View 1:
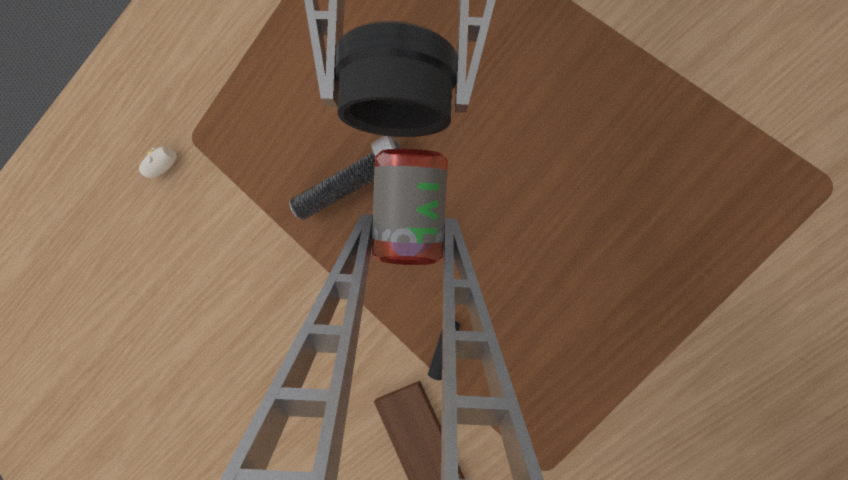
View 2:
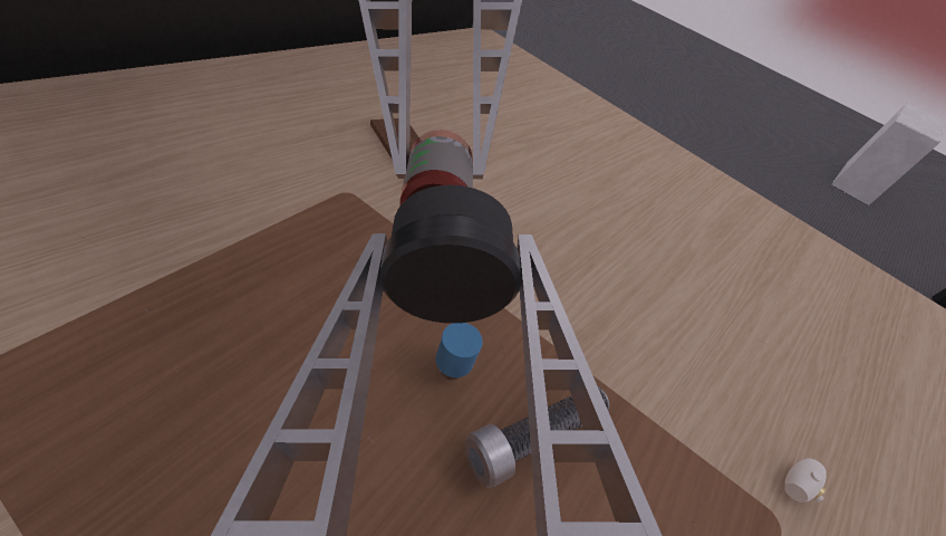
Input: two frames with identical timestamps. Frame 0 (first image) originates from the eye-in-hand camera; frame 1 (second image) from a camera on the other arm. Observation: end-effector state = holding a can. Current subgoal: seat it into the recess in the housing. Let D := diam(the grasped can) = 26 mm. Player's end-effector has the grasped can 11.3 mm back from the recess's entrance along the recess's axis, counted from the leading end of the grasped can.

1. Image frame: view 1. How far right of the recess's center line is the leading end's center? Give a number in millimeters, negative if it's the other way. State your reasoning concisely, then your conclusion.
Leading end at [411, 153], recess at [394, 119]
Gap along the axis ≈ 11.3 mm
Pushed straight in, it lands at [413, 121]
Its miss has a component of 18.7 px right
Scale that way ≈ 2.81 px/mm
Offset = 18.7 / 2.81 = 6.7 mm
=> 6.7
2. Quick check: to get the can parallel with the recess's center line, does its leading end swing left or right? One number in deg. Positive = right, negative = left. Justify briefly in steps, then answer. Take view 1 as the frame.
Leading end at [411, 153]
30 mm back along its center line: [408, 236]
If it were straight, that would be at [407, 236]
The difference has a component of 0.6 px right
At about 2.79 px/mm, that's 0.6 / 2.79 = 0.2 mm
Its rear end leans asin(0.2 / 30) = 0° that way
=> 0
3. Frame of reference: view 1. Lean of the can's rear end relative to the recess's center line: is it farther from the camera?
Yes
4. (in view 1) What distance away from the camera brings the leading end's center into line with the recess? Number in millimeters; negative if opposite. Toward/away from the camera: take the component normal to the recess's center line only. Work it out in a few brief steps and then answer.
View 1: leading end at [411, 153], recess at [394, 119]
View 2: leading end at [435, 210], recess at [453, 231]
Let g be the gap along the axis, d the offset away from view 1's camera, and s the offset to the right in view 1
s ≈ 6.6 mm
In view 1 it looks 10.9 mm out along the axis: 0.94 g + 0.33 d - 0.01 s = 10.9
In view 2 it looks 6.9 mm out along the axis: 0.72 g - 0.69 d - 0.09 s = 6.9
Solving: g = 11.3 mm, d = 1.0 mm
=> -1.0
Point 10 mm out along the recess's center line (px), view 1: [393, 147]
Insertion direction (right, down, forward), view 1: [0.04, -1.00, 0.04]
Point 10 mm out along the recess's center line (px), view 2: [453, 210]
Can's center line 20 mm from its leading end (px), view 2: [439, 180]
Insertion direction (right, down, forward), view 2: [0.00, 0.77, -0.63]
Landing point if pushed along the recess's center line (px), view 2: [433, 233]
